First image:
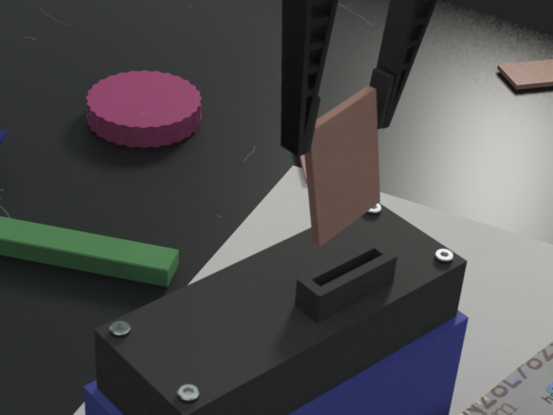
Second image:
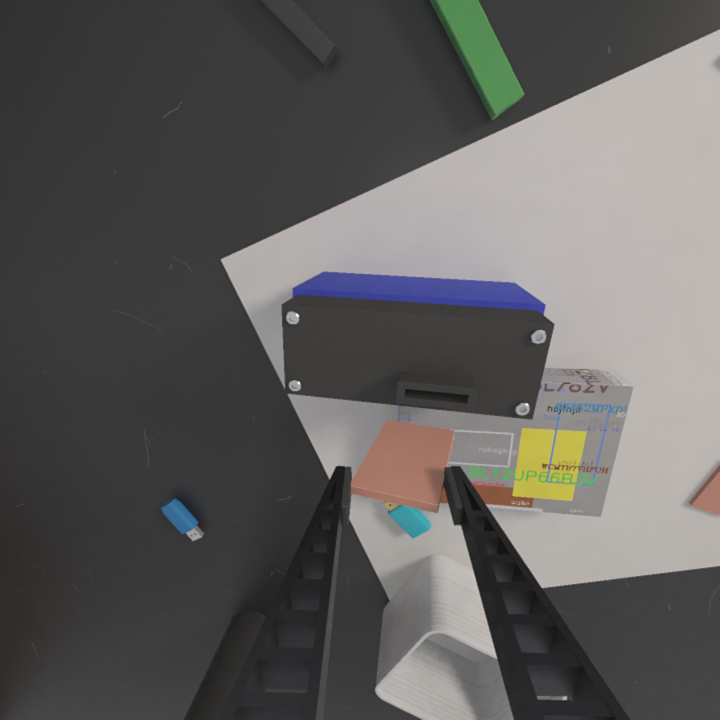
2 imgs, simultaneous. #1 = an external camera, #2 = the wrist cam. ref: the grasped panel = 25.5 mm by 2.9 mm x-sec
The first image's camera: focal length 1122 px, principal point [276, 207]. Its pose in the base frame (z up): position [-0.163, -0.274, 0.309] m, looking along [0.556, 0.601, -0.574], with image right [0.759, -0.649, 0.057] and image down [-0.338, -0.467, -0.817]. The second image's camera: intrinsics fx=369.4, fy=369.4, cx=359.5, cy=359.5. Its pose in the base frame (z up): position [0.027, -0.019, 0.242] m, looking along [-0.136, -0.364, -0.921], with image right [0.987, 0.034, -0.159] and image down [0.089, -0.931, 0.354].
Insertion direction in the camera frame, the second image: [0.16, -0.35, 0.92]

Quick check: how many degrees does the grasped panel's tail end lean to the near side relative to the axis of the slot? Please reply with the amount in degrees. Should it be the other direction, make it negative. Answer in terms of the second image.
2

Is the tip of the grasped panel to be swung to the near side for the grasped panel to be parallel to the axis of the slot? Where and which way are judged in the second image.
Yes

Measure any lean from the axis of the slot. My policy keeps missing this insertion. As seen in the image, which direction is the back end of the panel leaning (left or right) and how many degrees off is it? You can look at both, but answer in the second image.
Left, 10 degrees

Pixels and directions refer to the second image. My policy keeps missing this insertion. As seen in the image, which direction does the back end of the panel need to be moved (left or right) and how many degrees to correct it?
Right, 10 degrees

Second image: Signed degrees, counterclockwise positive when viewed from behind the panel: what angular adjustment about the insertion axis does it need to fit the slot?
-3
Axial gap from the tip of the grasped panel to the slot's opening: 21.7 mm
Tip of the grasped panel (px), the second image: [419, 428]
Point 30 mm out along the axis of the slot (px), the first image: [357, 185]
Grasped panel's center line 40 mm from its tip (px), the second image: [392, 496]
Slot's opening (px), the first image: [348, 266]
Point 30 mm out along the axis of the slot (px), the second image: [438, 434]

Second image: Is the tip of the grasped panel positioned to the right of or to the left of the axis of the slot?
Left
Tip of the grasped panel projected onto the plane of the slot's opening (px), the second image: [420, 401]
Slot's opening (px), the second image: [436, 396]
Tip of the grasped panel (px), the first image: [347, 222]
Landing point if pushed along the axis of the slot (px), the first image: [340, 280]
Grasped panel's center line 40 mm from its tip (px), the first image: [339, 111]

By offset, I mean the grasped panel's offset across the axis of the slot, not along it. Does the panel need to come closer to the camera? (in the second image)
Yes.

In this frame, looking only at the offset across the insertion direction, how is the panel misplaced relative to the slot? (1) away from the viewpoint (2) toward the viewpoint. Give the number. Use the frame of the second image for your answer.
1
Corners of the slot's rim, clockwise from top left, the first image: [311, 279], [374, 247], [383, 254], [320, 286]
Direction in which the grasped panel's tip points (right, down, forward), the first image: [0.09, 0.75, 0.66]
